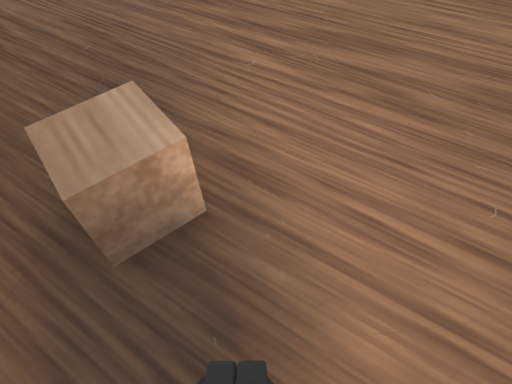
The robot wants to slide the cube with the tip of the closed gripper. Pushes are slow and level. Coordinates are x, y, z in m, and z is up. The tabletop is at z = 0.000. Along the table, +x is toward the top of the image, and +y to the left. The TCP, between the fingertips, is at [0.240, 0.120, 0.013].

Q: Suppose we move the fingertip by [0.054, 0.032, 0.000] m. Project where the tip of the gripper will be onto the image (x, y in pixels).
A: [147, 205]

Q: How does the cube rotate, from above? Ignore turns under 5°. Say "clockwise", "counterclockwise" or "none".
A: none

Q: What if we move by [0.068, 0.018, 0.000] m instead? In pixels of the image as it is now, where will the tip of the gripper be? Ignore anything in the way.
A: [194, 173]

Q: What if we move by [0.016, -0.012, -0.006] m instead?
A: [284, 322]

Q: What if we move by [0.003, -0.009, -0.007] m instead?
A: [277, 374]
